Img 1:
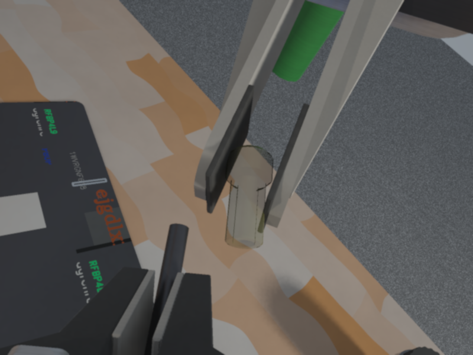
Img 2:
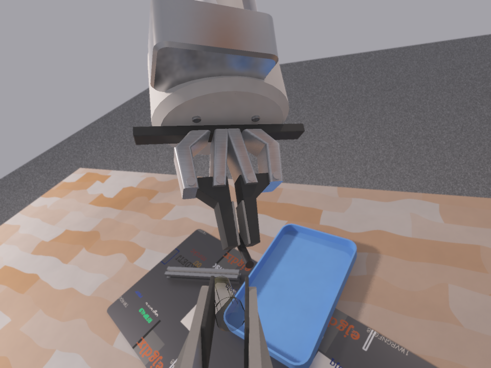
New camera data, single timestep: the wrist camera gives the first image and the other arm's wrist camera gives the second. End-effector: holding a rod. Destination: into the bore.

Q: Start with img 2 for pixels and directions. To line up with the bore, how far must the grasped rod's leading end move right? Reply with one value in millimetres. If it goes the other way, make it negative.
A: -16.0
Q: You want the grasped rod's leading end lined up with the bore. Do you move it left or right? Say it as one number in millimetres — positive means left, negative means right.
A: 16.0
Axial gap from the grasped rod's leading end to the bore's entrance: 0.2 mm
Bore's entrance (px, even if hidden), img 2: [220, 283]
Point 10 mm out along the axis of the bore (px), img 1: [240, 287]
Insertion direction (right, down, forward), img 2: [0.27, 0.29, -0.92]
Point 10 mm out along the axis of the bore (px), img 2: [216, 271]
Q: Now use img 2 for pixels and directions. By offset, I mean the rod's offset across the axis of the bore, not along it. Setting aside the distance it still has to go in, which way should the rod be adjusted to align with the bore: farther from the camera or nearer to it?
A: Farther
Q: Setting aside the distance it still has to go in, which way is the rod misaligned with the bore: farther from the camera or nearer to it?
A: Nearer
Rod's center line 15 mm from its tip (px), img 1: [166, 298]
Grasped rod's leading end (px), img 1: [179, 227]
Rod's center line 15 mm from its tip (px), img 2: [241, 247]
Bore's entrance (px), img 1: [243, 243]
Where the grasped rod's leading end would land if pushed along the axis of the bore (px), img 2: [249, 265]
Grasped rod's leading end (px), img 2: [249, 264]
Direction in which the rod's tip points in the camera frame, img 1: [0.10, -0.86, 0.49]
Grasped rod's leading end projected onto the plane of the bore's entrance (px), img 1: [179, 226]
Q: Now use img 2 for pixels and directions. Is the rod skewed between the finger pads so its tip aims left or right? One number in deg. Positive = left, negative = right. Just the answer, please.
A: 1.3
